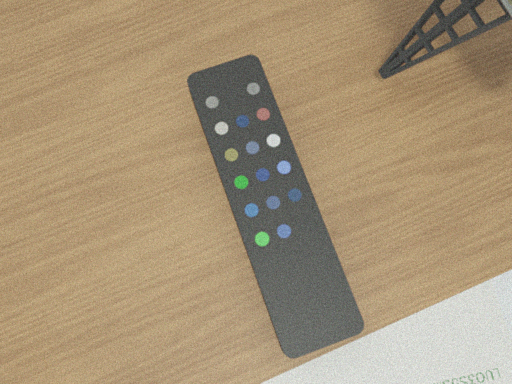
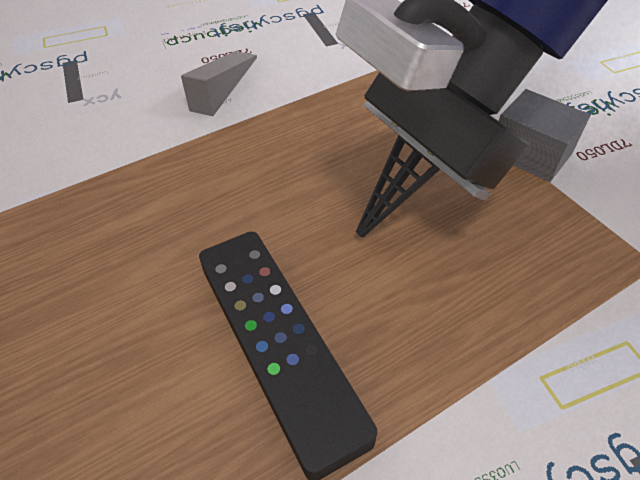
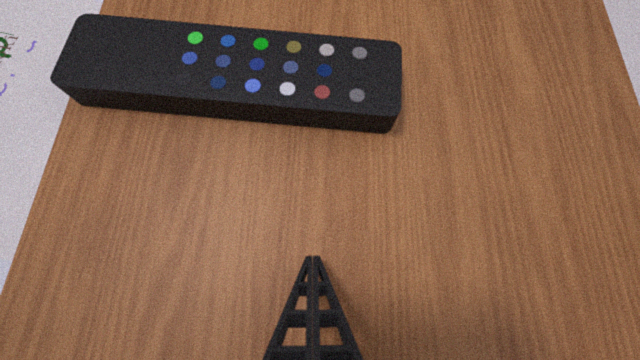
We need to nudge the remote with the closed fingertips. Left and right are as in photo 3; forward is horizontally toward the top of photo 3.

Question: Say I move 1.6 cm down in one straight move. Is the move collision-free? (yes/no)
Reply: no

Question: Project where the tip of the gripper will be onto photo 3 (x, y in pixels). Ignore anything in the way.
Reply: (312, 262)

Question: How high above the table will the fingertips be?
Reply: -0.8 cm

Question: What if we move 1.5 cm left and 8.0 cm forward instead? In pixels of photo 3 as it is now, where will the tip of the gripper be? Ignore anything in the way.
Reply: (283, 92)

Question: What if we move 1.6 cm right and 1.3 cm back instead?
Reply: (353, 295)

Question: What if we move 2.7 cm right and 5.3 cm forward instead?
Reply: (370, 141)
